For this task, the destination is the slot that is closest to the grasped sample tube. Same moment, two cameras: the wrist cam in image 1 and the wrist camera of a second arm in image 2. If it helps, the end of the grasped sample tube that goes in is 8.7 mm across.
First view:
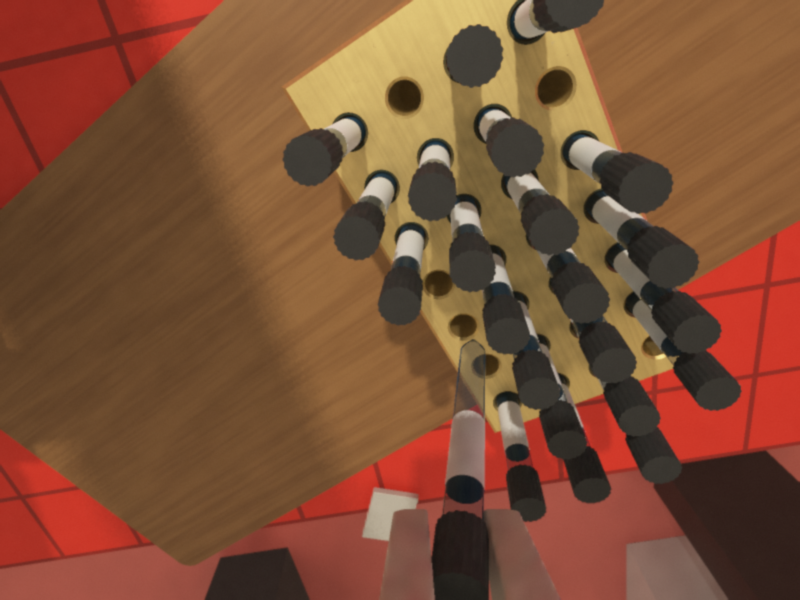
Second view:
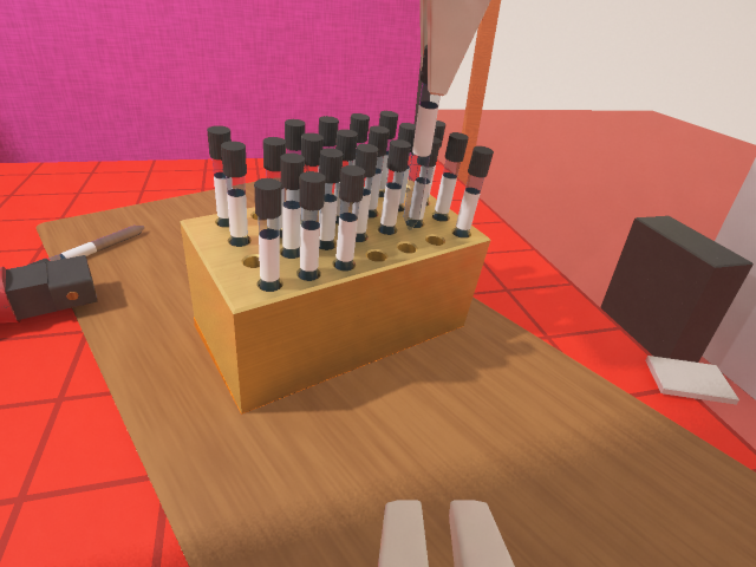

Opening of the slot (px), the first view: (463, 327)
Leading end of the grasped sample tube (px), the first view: (473, 341)
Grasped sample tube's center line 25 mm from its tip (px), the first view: (471, 380)
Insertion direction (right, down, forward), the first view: [0.08, -0.45, 0.89]
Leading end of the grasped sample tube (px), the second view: (409, 228)
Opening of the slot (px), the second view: (407, 247)
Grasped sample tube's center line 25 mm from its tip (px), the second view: (415, 189)
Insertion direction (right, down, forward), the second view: [-0.12, 0.79, 0.61]
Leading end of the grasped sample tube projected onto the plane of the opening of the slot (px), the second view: (406, 244)
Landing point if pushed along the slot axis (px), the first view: (471, 327)

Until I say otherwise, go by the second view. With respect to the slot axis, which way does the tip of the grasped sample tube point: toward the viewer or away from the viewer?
Away

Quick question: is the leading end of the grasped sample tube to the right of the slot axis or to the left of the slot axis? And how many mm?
Left, 0.5 mm

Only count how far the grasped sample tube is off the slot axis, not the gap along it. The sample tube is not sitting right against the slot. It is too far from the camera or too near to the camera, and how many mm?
Too far from the camera, by 3.1 mm.

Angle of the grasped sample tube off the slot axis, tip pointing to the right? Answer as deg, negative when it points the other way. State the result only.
2
